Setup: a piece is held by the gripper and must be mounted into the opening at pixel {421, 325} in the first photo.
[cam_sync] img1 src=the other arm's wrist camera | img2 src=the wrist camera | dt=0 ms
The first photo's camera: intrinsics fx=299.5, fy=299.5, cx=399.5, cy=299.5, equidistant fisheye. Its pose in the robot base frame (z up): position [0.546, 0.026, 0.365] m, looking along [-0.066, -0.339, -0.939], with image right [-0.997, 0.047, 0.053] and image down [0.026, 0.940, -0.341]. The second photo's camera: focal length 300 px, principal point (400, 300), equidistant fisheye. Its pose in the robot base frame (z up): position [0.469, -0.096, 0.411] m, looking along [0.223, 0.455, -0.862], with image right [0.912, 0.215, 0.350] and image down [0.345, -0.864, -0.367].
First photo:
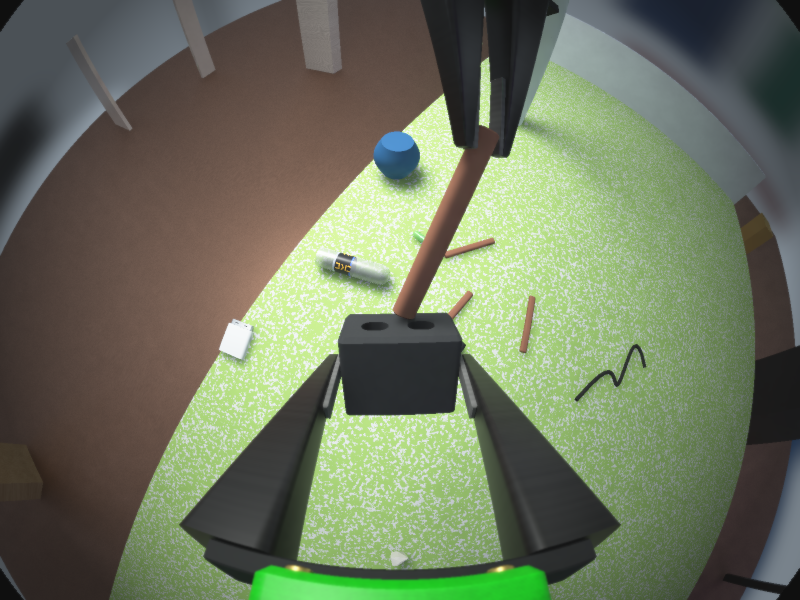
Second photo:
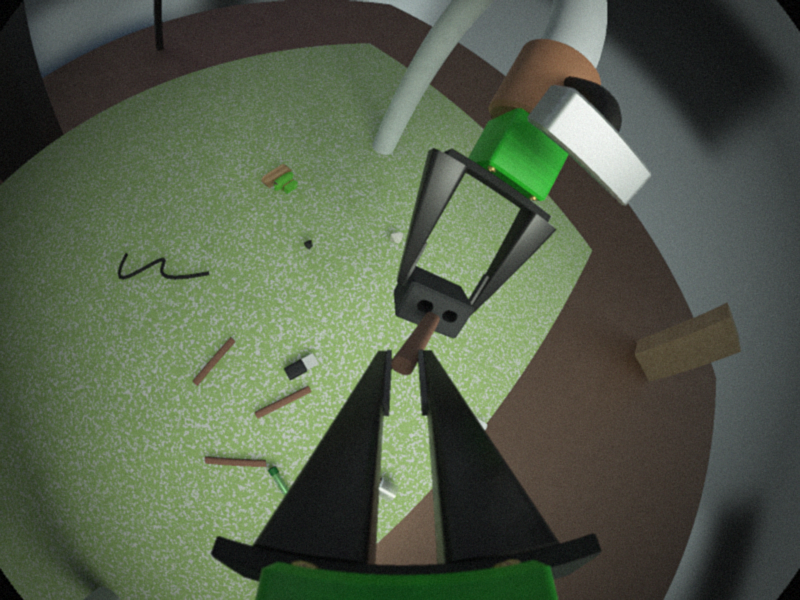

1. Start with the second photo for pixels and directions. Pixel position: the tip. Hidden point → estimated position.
(432, 318)
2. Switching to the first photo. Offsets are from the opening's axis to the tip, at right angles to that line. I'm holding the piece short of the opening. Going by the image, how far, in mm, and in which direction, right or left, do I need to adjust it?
7.7 mm, right
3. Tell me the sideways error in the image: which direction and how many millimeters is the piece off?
Left, 7.7 mm
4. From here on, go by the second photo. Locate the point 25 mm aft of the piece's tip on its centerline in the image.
(425, 328)
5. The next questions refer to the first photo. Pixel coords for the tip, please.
(402, 314)
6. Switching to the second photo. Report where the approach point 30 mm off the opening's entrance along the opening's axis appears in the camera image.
(431, 330)
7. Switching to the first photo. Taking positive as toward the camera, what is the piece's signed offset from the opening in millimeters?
-4.0 mm
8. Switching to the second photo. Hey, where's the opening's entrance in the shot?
(425, 306)
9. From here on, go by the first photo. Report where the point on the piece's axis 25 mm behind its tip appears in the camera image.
(427, 262)
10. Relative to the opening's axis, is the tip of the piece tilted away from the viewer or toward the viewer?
Away
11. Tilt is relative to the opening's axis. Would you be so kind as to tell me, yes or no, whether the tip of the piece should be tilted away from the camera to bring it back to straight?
No
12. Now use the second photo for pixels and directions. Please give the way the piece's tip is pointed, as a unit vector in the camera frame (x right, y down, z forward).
[0.25, -0.18, 0.95]
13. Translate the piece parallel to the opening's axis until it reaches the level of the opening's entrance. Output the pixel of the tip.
(431, 315)
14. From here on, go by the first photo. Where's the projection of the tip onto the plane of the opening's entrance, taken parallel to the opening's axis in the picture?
(402, 321)
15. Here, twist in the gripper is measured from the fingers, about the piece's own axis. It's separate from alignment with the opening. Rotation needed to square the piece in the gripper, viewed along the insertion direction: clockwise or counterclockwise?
Counterclockwise
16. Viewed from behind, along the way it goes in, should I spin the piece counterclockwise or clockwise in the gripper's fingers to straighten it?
counterclockwise
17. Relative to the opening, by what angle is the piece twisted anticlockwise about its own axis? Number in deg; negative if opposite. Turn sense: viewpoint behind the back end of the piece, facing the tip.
5
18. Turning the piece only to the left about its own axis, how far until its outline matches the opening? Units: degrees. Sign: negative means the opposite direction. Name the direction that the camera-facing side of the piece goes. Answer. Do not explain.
5
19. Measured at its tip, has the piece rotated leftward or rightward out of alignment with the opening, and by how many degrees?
Leftward, 23°
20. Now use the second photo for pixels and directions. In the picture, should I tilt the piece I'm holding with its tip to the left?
Yes
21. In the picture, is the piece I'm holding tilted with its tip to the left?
No
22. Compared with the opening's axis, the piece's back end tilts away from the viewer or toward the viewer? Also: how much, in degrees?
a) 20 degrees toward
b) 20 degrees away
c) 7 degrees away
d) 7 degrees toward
a
